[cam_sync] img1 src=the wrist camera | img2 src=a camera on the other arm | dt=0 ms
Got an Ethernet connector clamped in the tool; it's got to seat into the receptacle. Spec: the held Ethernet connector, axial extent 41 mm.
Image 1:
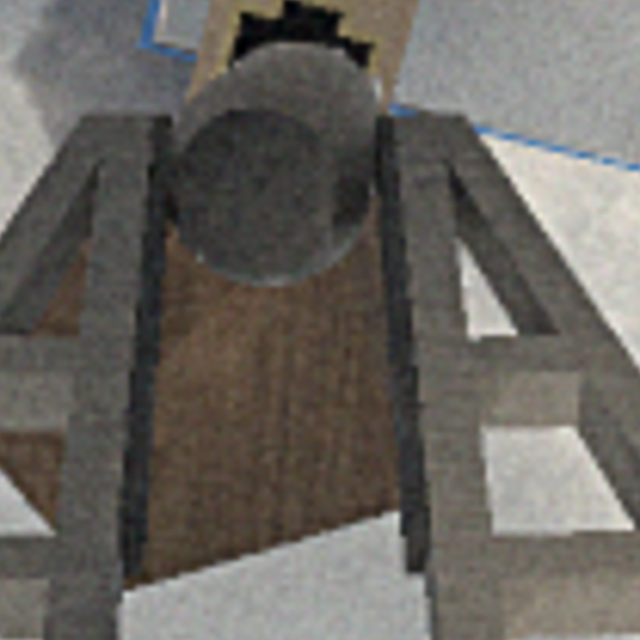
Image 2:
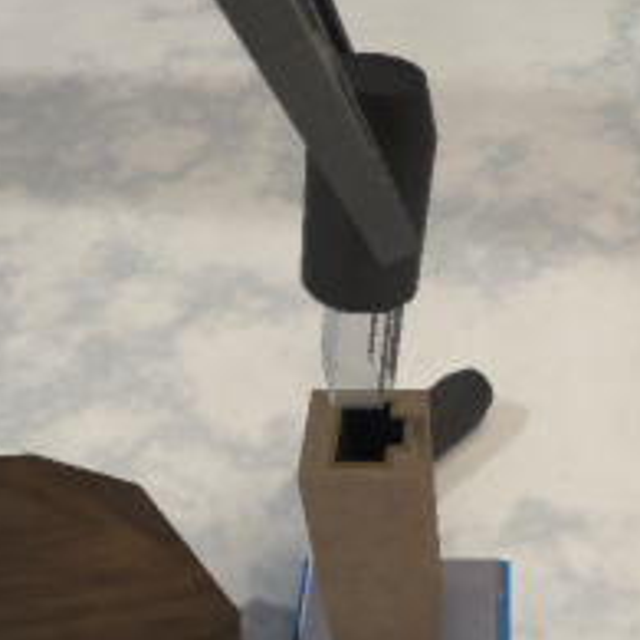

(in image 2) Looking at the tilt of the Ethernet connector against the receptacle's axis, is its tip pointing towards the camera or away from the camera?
towards
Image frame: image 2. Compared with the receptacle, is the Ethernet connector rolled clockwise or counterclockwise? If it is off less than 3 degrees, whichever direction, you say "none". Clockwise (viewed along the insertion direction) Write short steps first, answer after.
Across its tip, its midline runs from [317, 381] to [382, 380]
Matched to the receptacle, that would run from [317, 376] to [382, 385]
So it's rolled about 14° counterclockwise
Answer: counterclockwise
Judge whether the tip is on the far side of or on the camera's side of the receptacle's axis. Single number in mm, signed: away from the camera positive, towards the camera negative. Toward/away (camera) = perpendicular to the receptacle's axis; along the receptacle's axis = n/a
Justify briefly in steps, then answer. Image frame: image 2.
Image 2: tip at [350, 381], receptacle at [363, 431]
Image 1: tip at [312, 112], receptacle at [298, 63]
Let g be the gap along the axis, d the offset away from image 2's camera, and s the offset to the right in image 2
s ≈ -0.8 mm
In image 2 it looks 6.9 mm out along the axis: 0.72 g + 0.7 d = 6.9
In image 1 it looks 1.9 mm across the axis (right is positive): -1.0 d - 0.1 s = 1.9
Solving: g = 11.4 mm, d = -1.8 mm
Answer: -1.8
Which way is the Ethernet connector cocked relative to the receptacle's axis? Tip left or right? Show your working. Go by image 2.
Tip at [350, 381]
30 mm back along its center line: [368, 171]
If it were straight, that would be at [321, 181]
The difference has a component of 49.0 px right
At about 8.71 px/mm, that's 49.0 / 8.71 = 5.6 mm
Its tail end leans asin(5.6 / 30) = 11° that way, so its tip points left
Answer: left
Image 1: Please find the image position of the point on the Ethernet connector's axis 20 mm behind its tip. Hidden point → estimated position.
[289, 145]
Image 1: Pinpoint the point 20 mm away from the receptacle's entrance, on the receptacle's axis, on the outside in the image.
[286, 135]
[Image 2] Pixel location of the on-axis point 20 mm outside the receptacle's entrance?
[348, 320]
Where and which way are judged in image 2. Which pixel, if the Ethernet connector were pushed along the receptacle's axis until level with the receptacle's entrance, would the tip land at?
[359, 441]
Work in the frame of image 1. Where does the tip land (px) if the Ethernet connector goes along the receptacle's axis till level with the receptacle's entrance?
[317, 74]
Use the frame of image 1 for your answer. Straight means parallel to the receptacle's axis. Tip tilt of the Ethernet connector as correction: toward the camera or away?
As correction, the tip should be tilted 11° toward the camera.
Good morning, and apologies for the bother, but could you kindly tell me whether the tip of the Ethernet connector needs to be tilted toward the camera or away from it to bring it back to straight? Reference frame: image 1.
Toward
